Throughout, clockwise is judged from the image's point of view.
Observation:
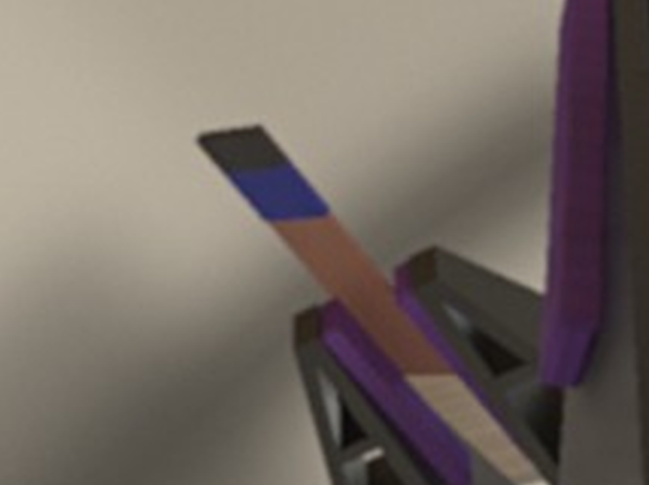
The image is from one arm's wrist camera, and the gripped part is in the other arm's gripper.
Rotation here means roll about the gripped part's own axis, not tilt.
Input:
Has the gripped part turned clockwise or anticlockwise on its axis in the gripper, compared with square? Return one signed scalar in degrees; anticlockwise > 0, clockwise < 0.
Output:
-31
